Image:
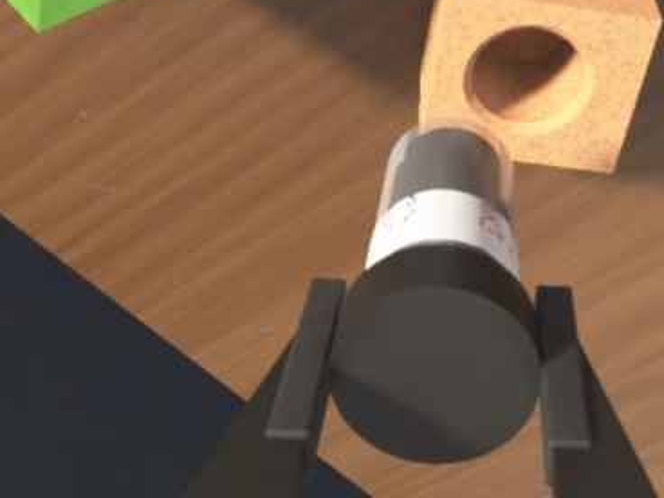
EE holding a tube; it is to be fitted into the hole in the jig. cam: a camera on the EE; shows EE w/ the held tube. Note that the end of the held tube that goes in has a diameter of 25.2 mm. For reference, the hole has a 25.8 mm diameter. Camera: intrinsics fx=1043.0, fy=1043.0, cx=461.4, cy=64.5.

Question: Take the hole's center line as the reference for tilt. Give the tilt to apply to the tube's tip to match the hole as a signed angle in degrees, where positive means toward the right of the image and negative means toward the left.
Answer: -2°

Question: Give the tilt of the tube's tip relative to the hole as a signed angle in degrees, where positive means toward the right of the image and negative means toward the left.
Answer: +2°

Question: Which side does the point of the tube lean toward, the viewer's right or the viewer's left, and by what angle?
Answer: The viewer's right, 2°

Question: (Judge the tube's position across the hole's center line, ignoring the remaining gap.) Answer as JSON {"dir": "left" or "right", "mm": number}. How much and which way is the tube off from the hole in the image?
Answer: {"dir": "left", "mm": 17.8}

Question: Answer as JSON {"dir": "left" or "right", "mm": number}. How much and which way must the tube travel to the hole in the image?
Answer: {"dir": "right", "mm": 17.8}

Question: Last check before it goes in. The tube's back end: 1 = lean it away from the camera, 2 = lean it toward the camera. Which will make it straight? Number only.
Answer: 1

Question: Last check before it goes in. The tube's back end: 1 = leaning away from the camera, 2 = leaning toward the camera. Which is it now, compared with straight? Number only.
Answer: 2

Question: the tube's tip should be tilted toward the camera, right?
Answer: yes
